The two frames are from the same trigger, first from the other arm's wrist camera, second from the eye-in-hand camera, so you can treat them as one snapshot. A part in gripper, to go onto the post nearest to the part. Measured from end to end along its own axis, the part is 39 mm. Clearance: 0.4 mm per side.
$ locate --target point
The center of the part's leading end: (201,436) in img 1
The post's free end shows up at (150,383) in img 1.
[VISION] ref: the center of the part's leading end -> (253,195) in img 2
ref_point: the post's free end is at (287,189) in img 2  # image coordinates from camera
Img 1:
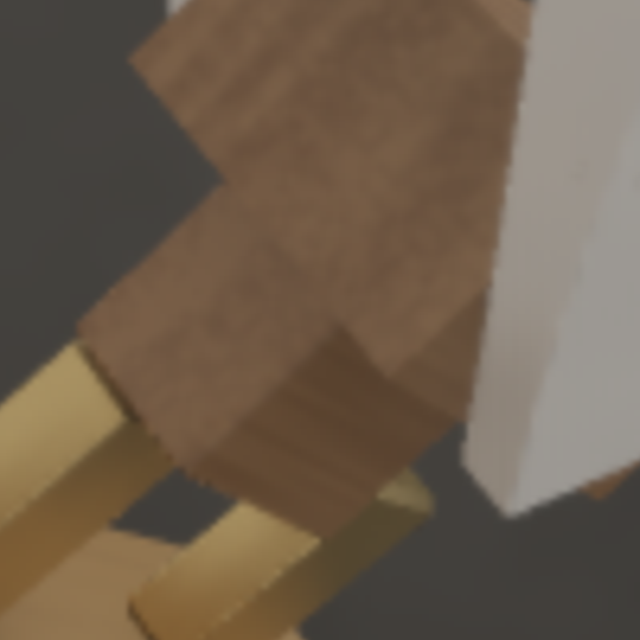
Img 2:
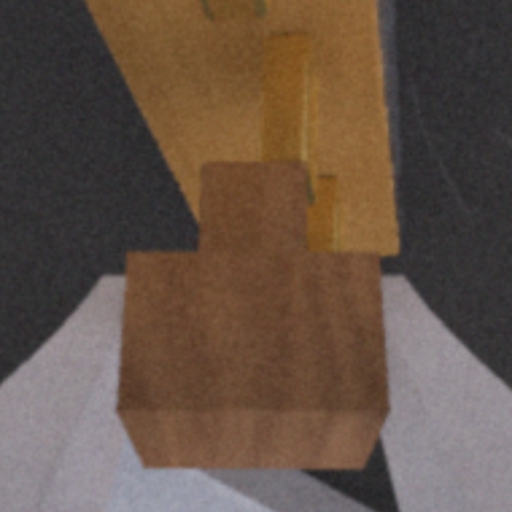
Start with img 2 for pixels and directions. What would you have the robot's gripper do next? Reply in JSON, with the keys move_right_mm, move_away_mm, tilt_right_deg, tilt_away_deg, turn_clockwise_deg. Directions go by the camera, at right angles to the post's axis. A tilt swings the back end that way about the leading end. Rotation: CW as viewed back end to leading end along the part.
{"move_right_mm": 5.4, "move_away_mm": -1.8, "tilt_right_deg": -3, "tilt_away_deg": 0, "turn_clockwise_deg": -10}
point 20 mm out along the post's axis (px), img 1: (347,213)
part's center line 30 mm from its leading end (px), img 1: (491,161)
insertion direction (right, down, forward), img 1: [-0.70, 0.66, 0.29]
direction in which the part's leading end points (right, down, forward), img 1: [-0.67, 0.70, 0.26]
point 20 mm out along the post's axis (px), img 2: (282,309)
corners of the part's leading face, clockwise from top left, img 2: (200,161), (305,161), (299,226), (207,226)
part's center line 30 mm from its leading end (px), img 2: (253,381)
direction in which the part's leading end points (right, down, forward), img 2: [0.00, -0.86, 0.50]
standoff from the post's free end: 0.6 mm
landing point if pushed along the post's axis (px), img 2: (253,192)
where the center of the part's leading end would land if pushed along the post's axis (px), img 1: (195,441)
